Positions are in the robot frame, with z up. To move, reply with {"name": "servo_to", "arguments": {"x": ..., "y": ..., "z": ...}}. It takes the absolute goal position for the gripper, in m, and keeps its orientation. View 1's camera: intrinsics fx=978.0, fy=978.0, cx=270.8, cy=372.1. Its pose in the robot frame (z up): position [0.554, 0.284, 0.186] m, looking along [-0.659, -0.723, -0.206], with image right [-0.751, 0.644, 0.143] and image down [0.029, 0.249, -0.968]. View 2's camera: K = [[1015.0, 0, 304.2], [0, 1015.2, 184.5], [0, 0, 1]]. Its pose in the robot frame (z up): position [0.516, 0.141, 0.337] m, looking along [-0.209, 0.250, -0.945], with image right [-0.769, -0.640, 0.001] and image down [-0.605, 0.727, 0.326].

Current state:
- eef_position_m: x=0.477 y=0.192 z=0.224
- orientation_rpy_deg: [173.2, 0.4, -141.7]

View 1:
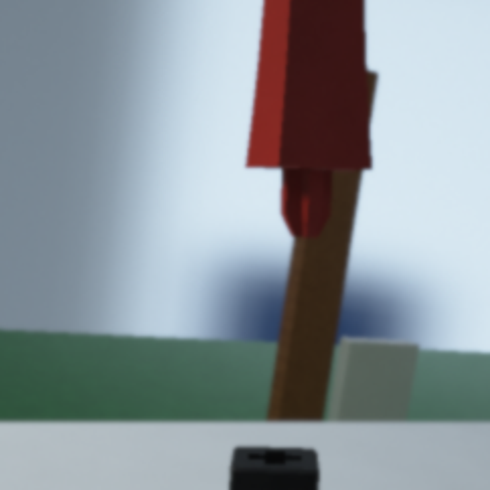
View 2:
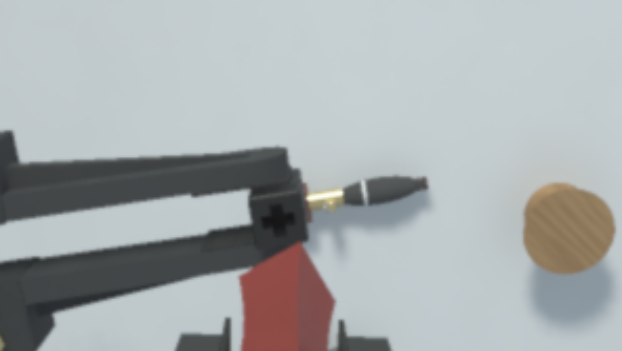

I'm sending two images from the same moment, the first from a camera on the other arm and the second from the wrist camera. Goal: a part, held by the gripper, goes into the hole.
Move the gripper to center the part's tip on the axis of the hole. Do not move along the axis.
{"name": "servo_to", "arguments": {"x": 0.480, "y": 0.191, "z": 0.224}}
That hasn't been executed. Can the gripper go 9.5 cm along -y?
{"name": "servo_to", "arguments": {"x": 0.477, "y": 0.097, "z": 0.224}}
